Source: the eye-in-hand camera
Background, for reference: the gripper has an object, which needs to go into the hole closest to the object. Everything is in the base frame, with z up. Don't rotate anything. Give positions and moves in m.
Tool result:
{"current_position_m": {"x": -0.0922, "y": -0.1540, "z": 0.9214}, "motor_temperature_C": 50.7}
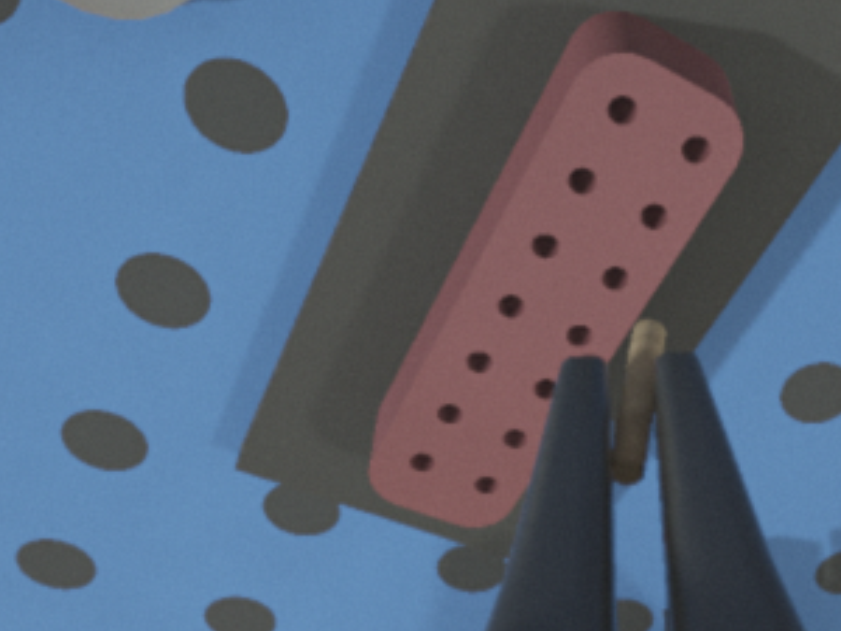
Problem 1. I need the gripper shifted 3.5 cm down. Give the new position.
{"x": -0.0922, "y": -0.1540, "z": 0.8864}
